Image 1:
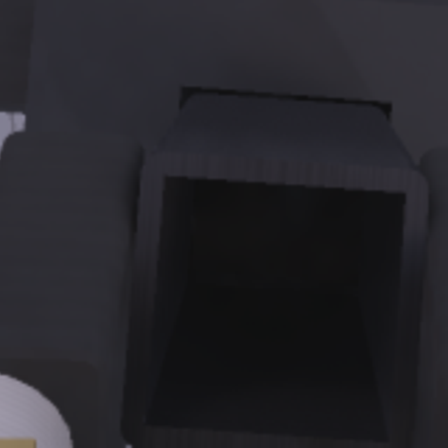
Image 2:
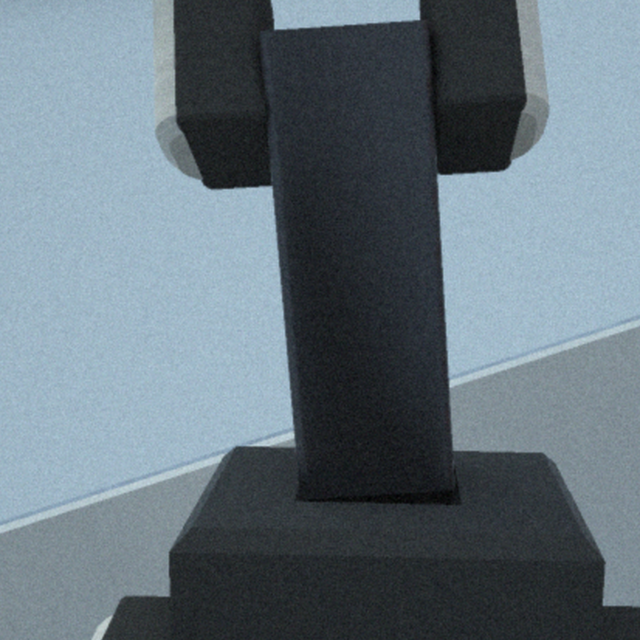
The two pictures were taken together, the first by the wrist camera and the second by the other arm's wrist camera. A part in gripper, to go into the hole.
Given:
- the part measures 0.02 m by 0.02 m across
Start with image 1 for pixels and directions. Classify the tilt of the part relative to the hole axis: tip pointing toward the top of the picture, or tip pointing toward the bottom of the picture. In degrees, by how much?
0°

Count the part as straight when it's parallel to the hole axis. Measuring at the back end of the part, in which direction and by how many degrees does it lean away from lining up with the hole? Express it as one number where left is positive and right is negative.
-5°

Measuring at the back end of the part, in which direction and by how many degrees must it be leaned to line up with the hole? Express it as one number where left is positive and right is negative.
+5°

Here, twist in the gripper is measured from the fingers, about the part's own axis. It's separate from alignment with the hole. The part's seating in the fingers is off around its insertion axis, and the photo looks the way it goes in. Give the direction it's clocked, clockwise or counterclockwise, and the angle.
clockwise, 2°

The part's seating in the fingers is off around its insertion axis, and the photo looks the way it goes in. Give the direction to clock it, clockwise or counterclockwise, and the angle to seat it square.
counterclockwise, 2°
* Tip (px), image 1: (278, 201)
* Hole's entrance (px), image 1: (278, 202)
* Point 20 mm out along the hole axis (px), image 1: (257, 230)
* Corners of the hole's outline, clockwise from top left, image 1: (180, 85), (391, 102), (377, 321), (163, 302)
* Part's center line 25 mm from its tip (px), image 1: (277, 239)
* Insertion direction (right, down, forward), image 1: [0.06, 0.12, 0.99]
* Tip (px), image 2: (378, 471)
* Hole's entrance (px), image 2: (379, 477)
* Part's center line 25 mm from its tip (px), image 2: (365, 289)
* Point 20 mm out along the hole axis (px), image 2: (382, 333)
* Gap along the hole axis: 1.0 mm
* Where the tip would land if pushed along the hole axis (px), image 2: (378, 478)
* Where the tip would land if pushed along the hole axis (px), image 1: (279, 200)

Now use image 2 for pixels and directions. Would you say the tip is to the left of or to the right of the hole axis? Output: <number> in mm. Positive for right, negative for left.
-0.2
